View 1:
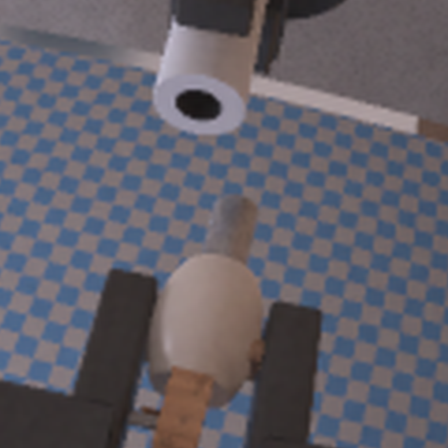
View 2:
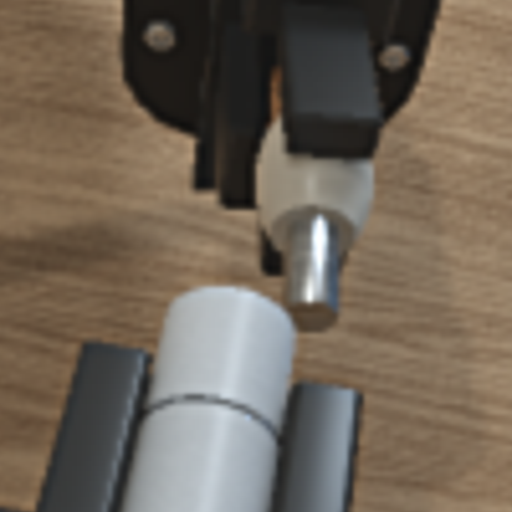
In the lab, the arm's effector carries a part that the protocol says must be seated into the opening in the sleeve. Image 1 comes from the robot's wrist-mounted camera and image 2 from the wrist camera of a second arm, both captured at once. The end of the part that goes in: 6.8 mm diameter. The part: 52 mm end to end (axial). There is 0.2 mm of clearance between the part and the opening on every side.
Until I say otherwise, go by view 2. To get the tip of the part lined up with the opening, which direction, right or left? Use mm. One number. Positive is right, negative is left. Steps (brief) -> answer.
Tip at [310, 317], opening at [230, 330]
Gap along the axis ≈ 10.7 mm
Pushed straight in, it lands at [300, 391]
Its miss has a component of 79.0 px right
Scale that way ≈ 9.32 px/mm
Offset = 79.0 / 9.32 = 8.5 mm
So: -8.5
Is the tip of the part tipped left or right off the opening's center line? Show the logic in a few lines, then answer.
Tip at [310, 317]
20 mm back along its center line: [314, 189]
If it were straight, that would be at [325, 196]
The difference has a component of 12.6 px left
At about 7.9 px/mm, that's 12.6 / 7.9 = 1.6 mm
Its rear end leans asin(1.6 / 20) = 5° that way, so its tip points right
So: Right
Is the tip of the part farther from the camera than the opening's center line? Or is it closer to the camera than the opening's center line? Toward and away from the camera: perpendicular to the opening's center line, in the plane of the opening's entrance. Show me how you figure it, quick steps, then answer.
View 2: tip at [310, 317], opening at [230, 330]
View 1: tip at [237, 208], opening at [198, 105]
Let g be the gap along the axis, d the offset away from view 2's camera, and s the offset to the right in view 2
s ≈ 8.5 mm
In view 2 it looks 3.2 mm out along the axis: 0.78 g - 0.62 d + 0.03 s = 3.2
In view 1 it looks 9.0 mm across the axis (right is positive): 1.0 d + 0.03 s = 9.0
Solving: g = 10.7 mm, d = 8.7 mm
So: Farther
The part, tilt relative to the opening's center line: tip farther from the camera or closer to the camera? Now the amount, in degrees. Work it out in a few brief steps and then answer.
Tip at [310, 317]
20 mm back along its center line: [314, 189]
If it were straight, that would be at [325, 196]
The difference has a component of 5.9 px closer to the camera
At about 5.64 px/mm, that's 5.9 / 5.64 = 1.0 mm
Its rear end leans asin(1.0 / 20) = 3° that way, so its tip points farther from the camera
So: Farther, 3°
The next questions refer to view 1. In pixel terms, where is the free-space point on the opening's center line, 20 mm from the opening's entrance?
[172, 218]
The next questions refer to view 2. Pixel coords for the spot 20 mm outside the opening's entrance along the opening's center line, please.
[254, 196]
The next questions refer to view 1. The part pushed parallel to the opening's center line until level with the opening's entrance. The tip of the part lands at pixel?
[247, 151]
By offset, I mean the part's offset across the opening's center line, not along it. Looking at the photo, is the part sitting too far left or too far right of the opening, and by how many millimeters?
Too far right, 8.6 mm
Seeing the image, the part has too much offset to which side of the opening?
The right
